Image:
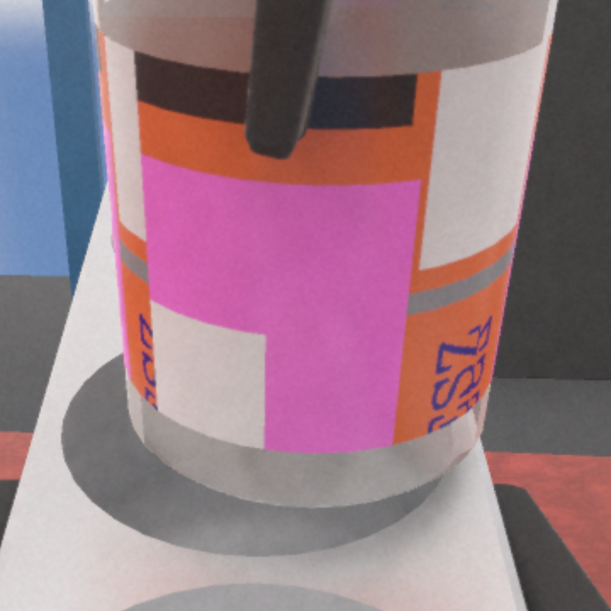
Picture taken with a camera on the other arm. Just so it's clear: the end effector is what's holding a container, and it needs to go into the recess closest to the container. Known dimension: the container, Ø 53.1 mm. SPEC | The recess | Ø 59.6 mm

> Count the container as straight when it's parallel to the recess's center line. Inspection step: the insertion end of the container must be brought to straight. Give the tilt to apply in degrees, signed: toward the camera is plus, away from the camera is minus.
-3°
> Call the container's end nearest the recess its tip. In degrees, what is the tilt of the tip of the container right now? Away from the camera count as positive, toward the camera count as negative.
-3°
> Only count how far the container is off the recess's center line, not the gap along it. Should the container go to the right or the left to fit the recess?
It should go to the left.
